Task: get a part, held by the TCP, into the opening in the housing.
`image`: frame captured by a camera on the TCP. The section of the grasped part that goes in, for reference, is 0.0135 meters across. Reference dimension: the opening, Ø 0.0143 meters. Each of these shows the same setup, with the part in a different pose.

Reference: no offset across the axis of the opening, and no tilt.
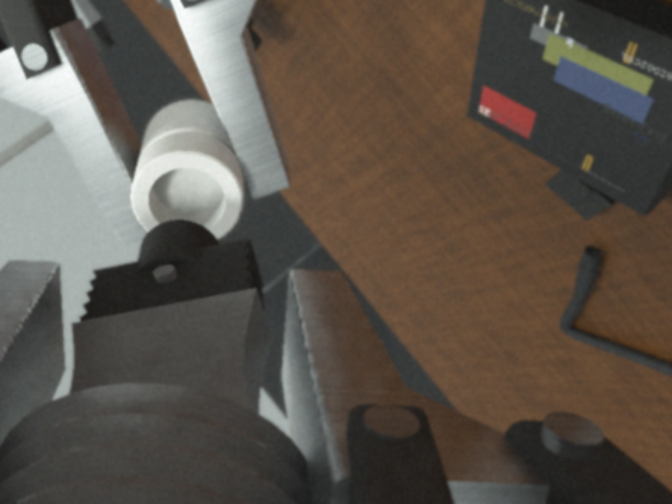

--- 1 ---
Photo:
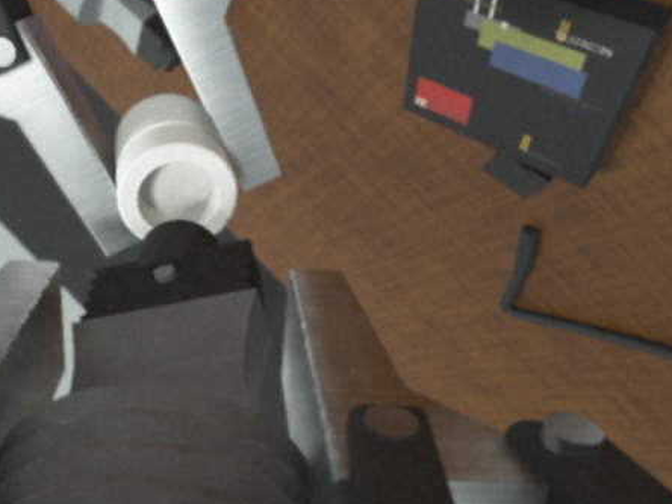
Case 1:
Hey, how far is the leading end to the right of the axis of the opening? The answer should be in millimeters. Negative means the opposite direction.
-1.2

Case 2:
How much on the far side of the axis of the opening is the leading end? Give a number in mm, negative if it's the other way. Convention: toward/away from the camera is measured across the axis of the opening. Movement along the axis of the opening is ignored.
5.2

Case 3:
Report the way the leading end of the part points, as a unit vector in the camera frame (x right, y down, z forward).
[0.04, -0.56, 0.83]

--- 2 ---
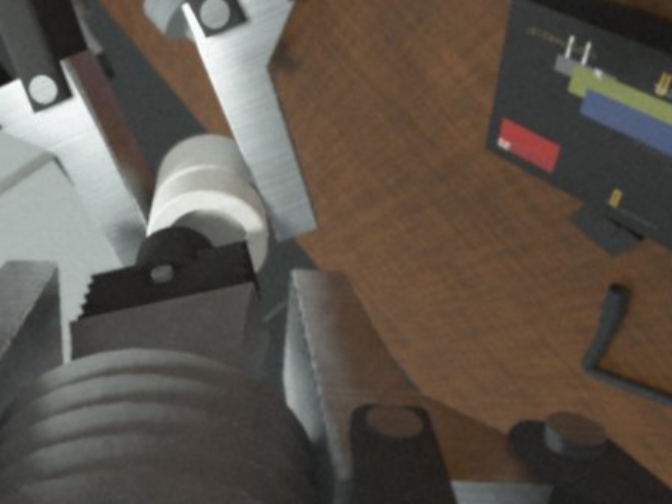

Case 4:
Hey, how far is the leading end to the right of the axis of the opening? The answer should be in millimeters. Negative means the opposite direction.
-4.7

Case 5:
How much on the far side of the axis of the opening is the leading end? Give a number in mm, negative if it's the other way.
1.3

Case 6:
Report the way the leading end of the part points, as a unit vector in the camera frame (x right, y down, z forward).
[0.03, -0.48, 0.88]

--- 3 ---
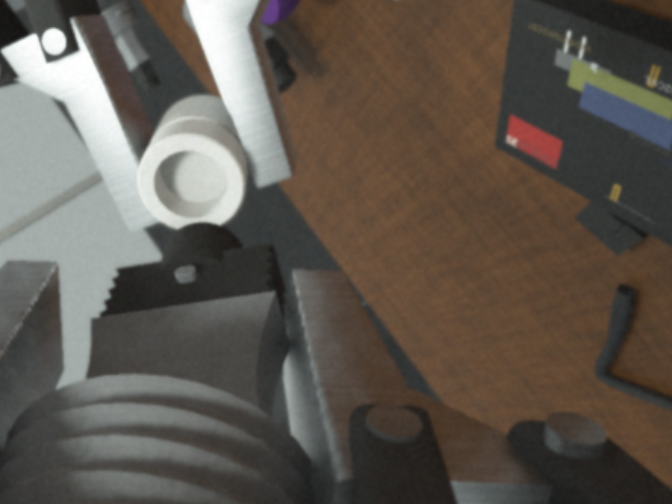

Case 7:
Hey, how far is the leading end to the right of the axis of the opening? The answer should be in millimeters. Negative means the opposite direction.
5.8

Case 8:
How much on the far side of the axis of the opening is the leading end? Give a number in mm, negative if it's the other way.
1.2

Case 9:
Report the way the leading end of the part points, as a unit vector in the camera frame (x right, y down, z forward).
[0.11, -0.54, 0.84]

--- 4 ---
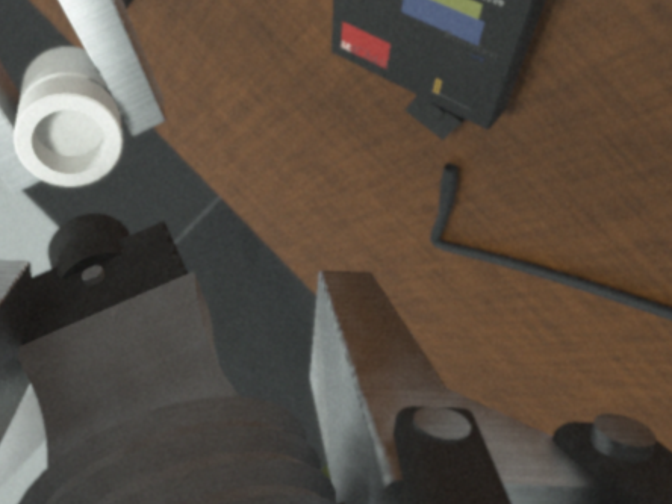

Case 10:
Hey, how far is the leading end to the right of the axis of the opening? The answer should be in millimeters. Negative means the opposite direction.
3.8

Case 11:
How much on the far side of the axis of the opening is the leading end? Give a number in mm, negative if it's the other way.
1.9

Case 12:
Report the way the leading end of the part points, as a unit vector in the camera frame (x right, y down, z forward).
[-0.32, -0.62, 0.72]

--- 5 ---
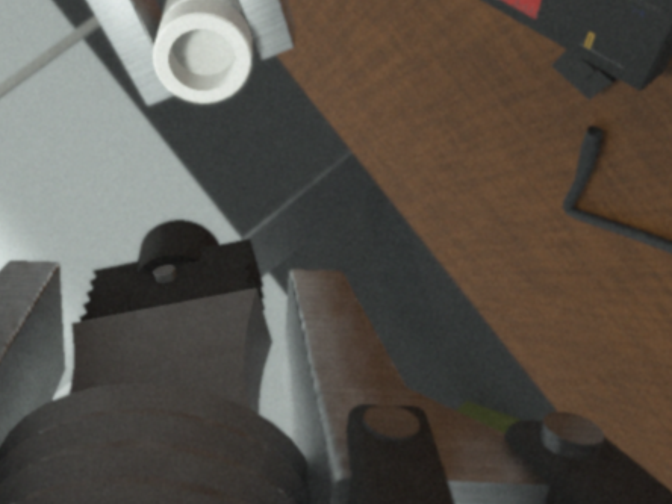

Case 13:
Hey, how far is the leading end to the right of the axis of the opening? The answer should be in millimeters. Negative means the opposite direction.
1.3

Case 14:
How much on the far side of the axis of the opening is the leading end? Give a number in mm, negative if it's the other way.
9.2

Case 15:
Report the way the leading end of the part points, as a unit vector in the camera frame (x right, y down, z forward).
[0.04, -0.56, 0.83]

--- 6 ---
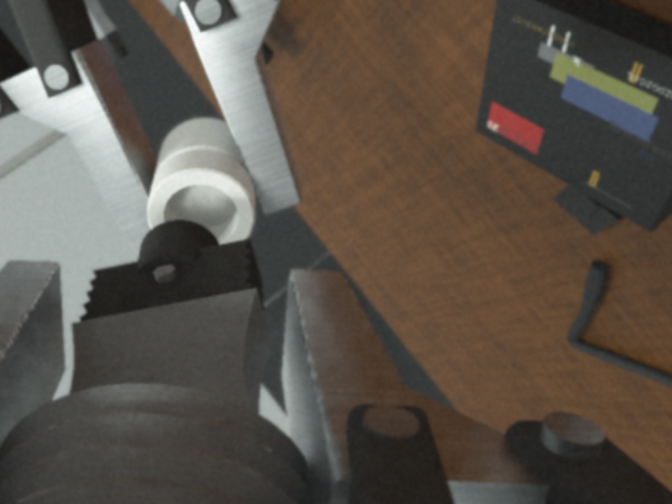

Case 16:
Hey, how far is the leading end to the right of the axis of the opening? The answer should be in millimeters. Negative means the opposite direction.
-2.7

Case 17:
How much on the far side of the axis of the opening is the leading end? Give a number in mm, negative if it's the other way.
-4.5

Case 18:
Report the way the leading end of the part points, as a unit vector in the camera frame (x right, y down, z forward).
[0.04, -0.56, 0.83]

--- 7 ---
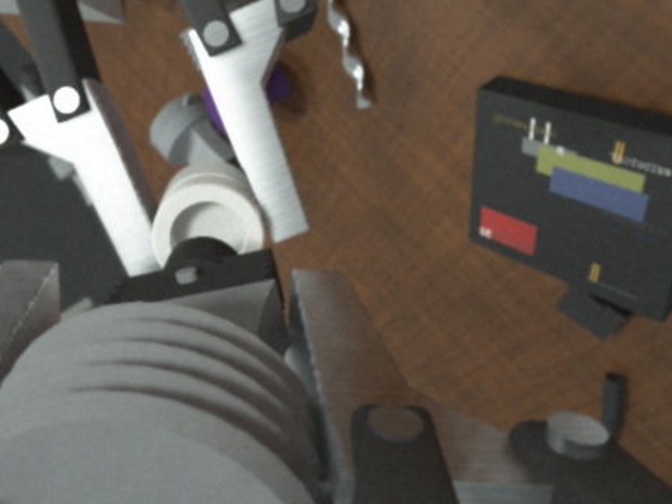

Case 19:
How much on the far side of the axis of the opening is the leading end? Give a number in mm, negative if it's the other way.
2.0

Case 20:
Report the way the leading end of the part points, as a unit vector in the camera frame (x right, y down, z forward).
[0.11, -0.35, 0.93]
